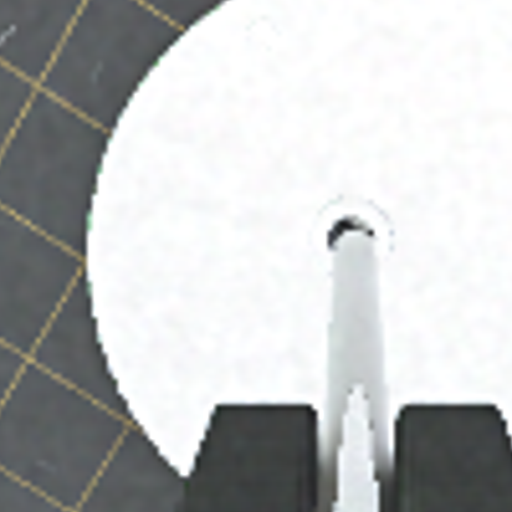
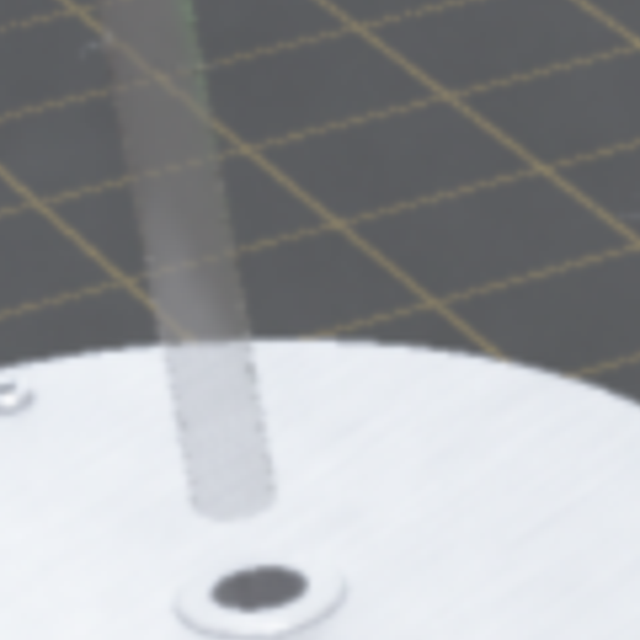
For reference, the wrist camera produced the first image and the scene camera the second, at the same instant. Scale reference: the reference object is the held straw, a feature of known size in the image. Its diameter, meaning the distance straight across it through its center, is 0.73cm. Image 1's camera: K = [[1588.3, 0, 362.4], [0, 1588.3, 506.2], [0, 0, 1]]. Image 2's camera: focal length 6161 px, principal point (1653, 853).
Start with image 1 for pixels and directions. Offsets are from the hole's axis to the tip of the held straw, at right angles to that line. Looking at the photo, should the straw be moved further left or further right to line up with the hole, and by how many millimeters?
Further left, 1.7 mm
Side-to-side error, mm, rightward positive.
1.7 mm
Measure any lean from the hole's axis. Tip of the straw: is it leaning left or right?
Left.
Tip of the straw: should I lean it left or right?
Right.
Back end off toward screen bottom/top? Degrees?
Toward screen top, 2°
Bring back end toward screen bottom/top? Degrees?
Toward screen bottom, 2°
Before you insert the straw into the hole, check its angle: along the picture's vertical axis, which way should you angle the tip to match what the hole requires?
Up
